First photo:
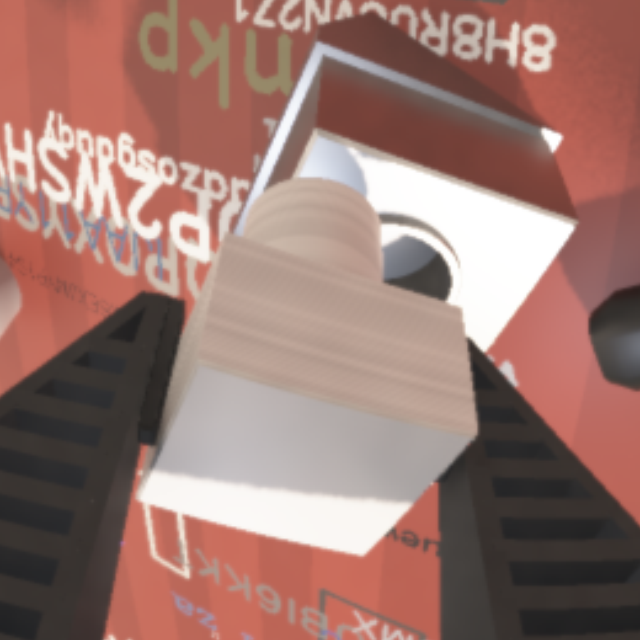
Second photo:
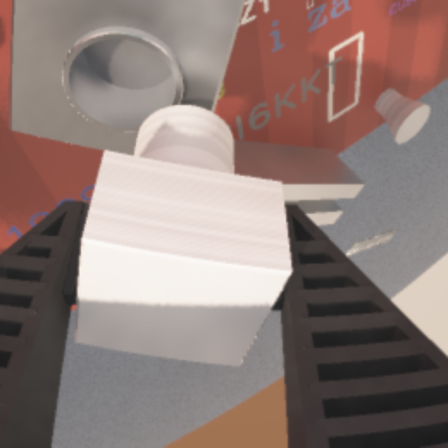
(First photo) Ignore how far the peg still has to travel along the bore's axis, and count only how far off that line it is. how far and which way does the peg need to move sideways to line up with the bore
12.5 mm right

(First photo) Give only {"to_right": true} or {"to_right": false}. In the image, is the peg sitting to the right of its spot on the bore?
{"to_right": false}

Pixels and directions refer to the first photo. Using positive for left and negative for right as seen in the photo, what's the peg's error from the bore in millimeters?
+12.5 mm

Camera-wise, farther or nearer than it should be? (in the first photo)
Nearer

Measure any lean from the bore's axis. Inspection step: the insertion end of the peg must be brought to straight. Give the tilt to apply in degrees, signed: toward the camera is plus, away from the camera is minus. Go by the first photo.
-2°
